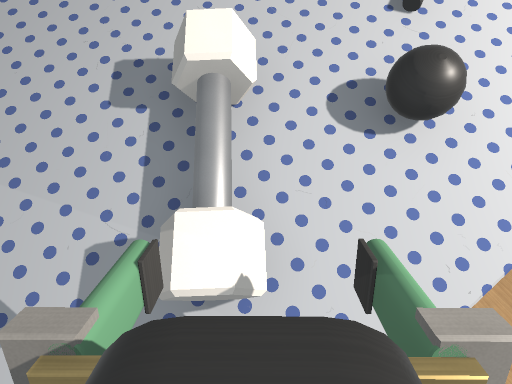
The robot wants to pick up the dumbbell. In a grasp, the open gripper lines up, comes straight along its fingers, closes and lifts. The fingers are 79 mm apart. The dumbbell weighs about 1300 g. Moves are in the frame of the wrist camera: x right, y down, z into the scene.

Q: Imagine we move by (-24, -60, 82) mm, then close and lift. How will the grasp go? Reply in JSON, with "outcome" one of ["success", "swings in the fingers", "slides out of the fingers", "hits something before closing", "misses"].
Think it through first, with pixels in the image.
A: Open fingertips: (162, 145) and (280, 144)
Their height above the table: 24 mm
Way in: clear.
The fingers overlap it by 28 mm from their tips.
Width at the pads: 24 mm
Once gripped, the pads press on it head-on.
Weight: about 1300 g
Center of mass: (213, 146)
The pads can hold that.
Answer: {"outcome": "success"}
